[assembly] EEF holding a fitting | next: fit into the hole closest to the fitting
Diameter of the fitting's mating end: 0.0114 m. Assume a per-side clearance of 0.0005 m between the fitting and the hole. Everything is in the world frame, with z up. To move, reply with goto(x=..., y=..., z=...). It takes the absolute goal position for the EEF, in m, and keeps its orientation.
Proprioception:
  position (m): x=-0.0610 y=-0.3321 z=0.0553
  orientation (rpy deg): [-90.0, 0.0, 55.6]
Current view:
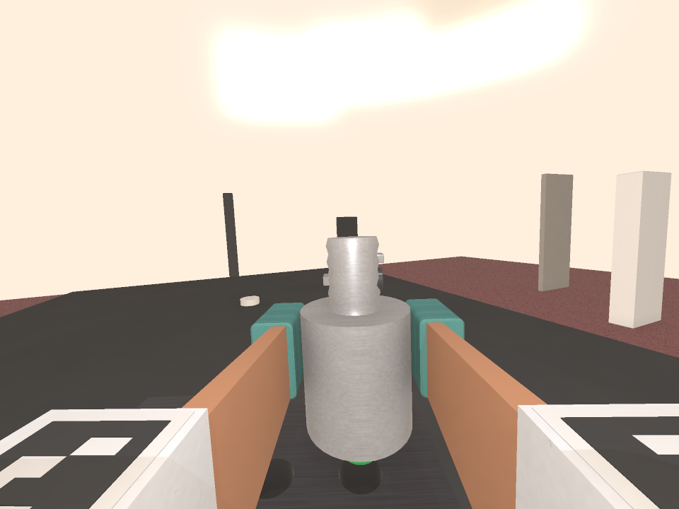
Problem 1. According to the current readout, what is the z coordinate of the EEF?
0.0553

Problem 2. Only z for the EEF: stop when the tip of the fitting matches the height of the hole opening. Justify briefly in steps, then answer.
Now at x=-0.0610 y=-0.3321 z=0.0553
Move by x=0.0000 y=0.0000 z=-0.0038
x: -0.0610 + 0.0000 = -0.0610
y: -0.3321 + 0.0000 = -0.3321
z: 0.0553 - 0.0038 = 0.0515
Answer: goto(x=-0.0610, y=-0.3321, z=0.0515)

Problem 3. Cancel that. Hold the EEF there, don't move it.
goto(x=-0.0610, y=-0.3321, z=0.0553)
